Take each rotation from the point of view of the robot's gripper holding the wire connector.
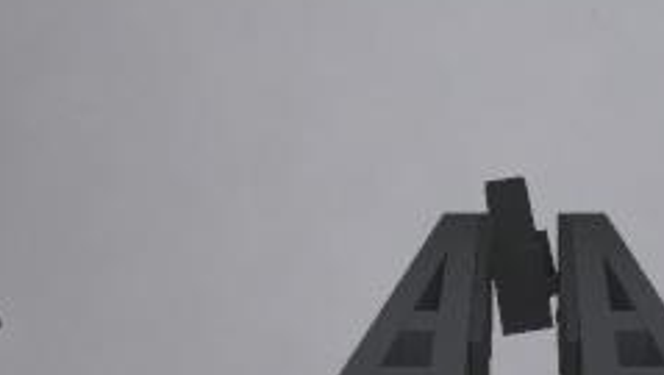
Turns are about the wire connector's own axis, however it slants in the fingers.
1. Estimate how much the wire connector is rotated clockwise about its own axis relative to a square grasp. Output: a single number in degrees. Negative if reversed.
-8
